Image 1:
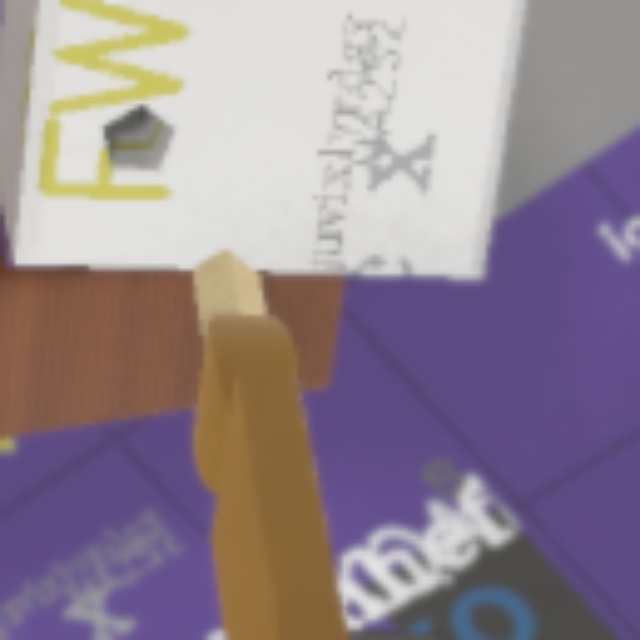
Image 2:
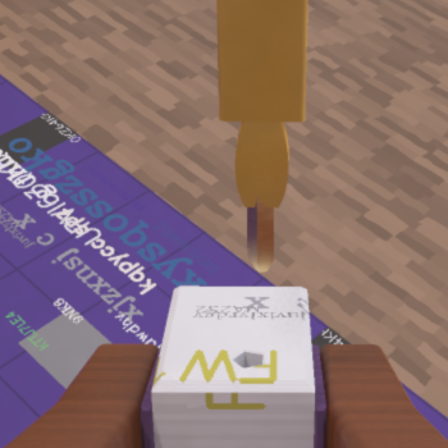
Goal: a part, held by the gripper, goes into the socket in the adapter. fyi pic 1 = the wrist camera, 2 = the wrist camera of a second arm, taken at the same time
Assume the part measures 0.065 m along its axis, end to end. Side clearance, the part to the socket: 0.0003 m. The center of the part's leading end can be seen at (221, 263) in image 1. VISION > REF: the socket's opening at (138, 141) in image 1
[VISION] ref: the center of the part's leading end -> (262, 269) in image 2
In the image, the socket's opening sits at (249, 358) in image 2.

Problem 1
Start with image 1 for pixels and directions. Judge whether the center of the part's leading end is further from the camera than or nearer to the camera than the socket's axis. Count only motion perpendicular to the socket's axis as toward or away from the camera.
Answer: Further
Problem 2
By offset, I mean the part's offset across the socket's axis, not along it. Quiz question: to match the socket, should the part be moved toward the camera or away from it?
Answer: Toward it
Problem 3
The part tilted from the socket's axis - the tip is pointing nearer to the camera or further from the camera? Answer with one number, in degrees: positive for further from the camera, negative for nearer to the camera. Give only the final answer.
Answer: 1
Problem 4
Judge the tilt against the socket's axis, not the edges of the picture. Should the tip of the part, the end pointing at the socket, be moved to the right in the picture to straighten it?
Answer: No
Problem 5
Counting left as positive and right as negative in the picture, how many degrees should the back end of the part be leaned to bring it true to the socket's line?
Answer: -4°
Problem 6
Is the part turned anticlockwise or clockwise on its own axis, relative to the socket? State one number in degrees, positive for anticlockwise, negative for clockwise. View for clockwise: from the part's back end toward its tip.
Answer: -1
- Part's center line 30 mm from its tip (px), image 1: (271, 562)
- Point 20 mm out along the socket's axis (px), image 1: (190, 307)
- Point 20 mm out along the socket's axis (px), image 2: (247, 218)
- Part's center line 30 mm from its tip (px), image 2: (262, 40)
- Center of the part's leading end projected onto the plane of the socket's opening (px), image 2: (262, 346)
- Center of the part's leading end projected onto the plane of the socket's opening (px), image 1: (189, 170)
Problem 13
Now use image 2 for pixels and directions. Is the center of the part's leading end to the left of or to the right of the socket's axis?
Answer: Right
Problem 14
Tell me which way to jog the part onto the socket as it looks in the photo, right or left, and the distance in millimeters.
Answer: Left, 1.7 millimeters
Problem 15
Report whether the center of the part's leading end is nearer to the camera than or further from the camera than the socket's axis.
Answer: Further
